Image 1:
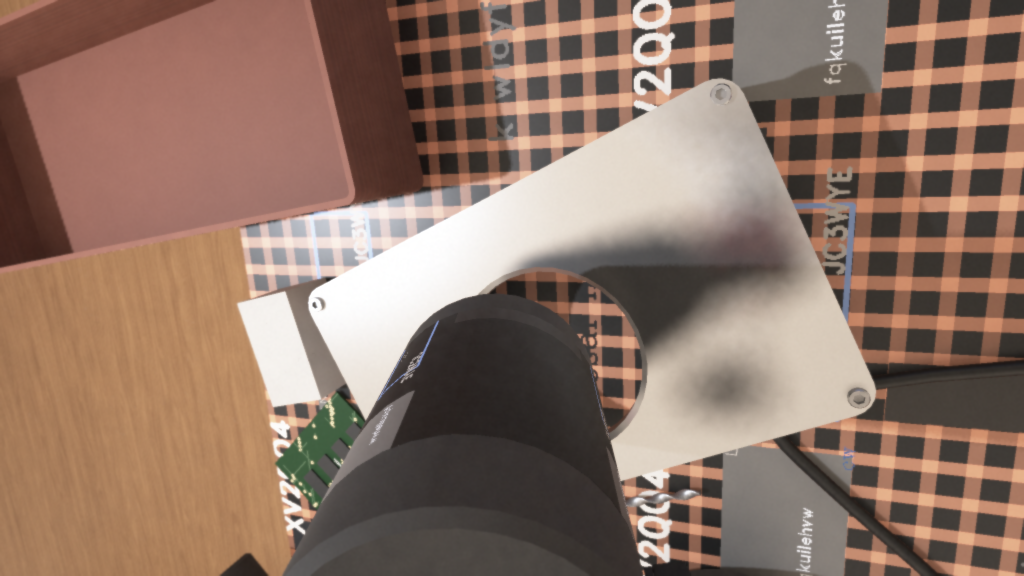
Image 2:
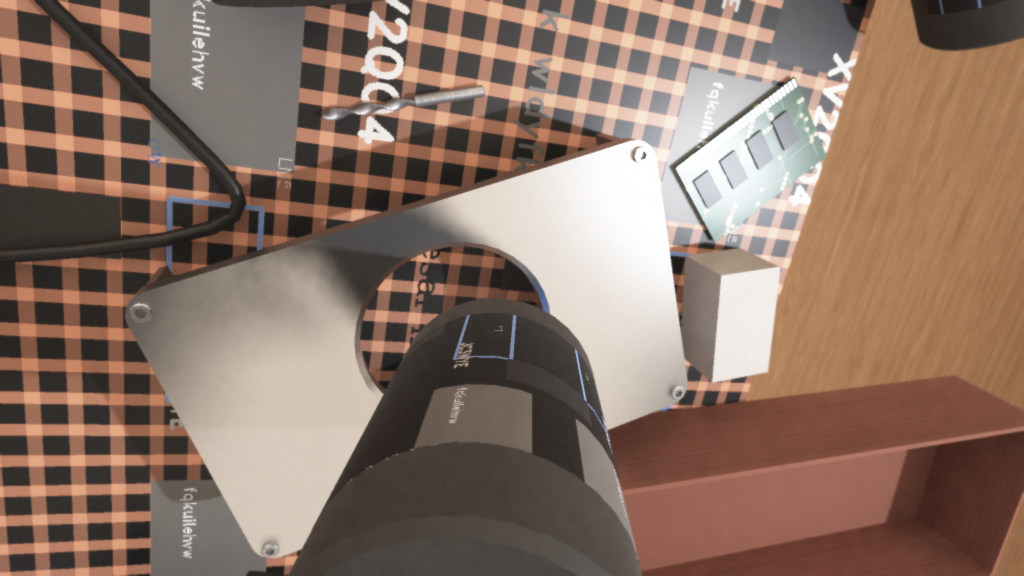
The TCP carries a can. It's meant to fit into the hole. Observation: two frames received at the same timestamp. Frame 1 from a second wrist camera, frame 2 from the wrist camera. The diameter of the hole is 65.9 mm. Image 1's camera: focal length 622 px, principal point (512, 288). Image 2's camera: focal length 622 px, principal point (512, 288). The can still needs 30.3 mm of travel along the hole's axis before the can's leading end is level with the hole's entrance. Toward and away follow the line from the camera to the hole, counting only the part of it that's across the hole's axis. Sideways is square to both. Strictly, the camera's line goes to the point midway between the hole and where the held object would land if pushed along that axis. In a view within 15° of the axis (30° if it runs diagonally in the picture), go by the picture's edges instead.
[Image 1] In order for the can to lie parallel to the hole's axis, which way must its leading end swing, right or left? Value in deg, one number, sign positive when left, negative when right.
-18

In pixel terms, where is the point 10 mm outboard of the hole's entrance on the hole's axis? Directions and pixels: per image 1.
(538, 374)

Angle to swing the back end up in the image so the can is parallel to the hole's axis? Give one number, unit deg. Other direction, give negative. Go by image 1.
1

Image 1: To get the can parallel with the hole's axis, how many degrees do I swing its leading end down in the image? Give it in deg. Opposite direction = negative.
1

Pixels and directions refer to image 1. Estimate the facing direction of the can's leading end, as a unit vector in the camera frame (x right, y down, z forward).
[0.03, -0.27, 0.96]

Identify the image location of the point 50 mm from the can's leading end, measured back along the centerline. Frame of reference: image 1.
(484, 474)

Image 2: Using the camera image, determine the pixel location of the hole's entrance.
(457, 338)

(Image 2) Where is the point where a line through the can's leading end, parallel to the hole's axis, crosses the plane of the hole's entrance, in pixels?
(475, 348)

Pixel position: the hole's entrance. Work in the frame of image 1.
(547, 363)

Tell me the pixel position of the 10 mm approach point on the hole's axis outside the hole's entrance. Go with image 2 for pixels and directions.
(462, 350)

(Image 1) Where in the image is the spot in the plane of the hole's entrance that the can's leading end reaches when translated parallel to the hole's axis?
(527, 353)

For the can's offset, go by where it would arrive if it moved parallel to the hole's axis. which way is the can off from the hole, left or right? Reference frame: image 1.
left

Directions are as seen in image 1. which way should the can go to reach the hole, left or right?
right

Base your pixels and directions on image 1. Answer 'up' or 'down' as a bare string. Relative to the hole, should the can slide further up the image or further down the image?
down

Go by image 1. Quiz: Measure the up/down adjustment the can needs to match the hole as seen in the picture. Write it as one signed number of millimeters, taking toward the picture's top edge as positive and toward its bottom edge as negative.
-3 mm

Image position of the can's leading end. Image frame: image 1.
(496, 385)

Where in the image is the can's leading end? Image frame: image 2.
(496, 389)
